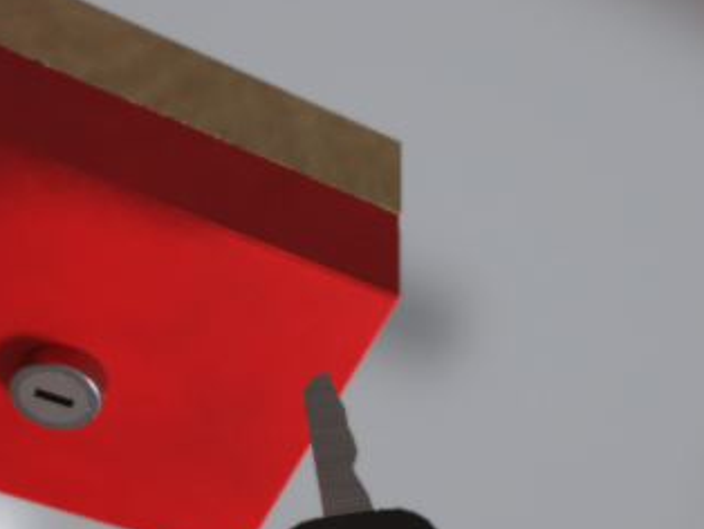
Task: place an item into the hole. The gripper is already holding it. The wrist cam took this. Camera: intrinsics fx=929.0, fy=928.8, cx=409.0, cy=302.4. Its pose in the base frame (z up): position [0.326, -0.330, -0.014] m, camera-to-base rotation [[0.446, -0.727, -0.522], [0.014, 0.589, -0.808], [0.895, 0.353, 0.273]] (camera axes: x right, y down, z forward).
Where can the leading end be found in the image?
[322, 377]
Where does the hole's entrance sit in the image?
[54, 398]
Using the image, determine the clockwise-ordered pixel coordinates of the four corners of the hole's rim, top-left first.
[36, 387], [74, 400], [71, 408], [33, 396]
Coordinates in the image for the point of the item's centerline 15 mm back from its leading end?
[337, 451]
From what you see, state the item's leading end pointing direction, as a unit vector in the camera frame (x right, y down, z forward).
[-0.21, -0.68, 0.70]
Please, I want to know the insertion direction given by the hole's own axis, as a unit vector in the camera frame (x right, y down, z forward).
[-0.01, -0.59, 0.81]
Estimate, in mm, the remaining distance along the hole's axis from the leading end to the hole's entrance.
21.3 mm
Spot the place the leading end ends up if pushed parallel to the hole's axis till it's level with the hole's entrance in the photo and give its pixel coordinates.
[330, 300]
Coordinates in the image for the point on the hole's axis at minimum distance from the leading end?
[18, 480]
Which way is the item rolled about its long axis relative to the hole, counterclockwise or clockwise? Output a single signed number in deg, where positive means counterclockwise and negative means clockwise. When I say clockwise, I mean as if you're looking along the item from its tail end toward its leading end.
23
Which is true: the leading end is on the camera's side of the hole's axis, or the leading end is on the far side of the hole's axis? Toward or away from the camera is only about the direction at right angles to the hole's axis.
camera's side
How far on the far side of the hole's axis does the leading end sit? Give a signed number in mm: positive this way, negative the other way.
-40.1
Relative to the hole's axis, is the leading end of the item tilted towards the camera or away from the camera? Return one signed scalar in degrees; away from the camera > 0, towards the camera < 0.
-4
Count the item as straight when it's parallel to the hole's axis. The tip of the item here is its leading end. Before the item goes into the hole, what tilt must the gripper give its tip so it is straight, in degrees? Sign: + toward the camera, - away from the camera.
-4°
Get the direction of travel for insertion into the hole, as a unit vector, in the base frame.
[0.00, -1.00, 0.00]
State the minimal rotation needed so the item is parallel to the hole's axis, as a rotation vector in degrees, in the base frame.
[-14, 0, -2]
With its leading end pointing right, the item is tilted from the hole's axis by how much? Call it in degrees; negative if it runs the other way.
-14
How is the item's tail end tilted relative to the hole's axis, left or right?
right
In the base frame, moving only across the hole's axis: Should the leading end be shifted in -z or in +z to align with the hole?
-z
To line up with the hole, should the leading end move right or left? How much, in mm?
43.5 mm left
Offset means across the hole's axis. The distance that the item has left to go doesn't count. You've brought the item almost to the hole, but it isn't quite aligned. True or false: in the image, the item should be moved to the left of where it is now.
True
